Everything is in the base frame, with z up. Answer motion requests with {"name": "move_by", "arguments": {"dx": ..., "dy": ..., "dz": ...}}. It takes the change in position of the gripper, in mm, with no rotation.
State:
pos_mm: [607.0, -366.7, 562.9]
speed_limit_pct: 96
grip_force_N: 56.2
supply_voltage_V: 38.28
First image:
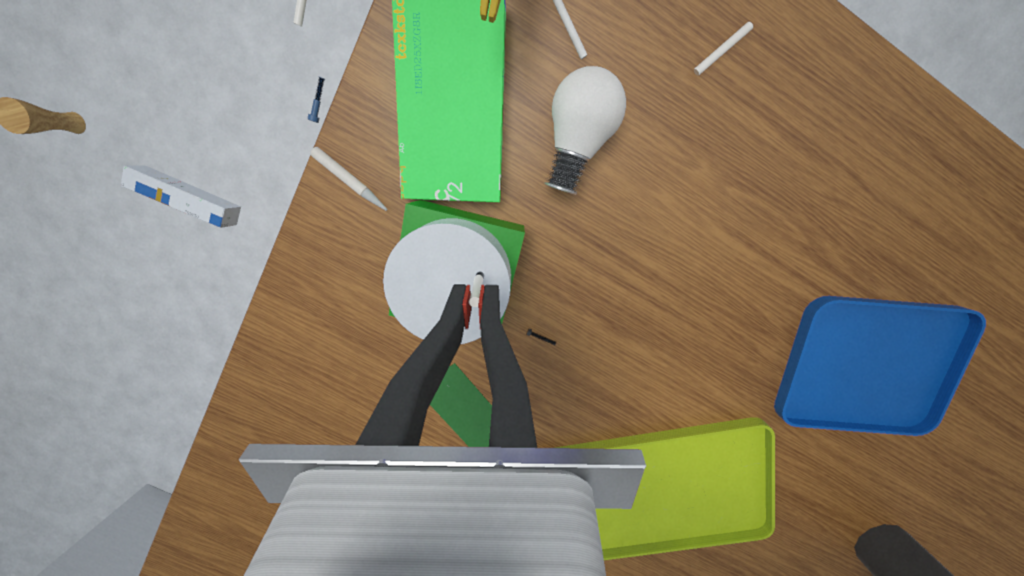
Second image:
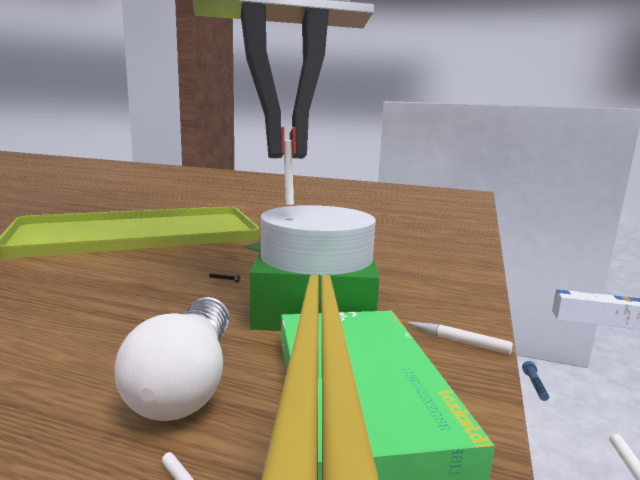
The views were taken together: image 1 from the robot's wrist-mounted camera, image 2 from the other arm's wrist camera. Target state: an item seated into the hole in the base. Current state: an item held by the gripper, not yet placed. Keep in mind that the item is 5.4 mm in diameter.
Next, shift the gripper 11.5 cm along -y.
{"name": "move_by", "arguments": {"dx": 0.0, "dy": -115.0, "dz": 0.0}}
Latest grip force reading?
56.2 N
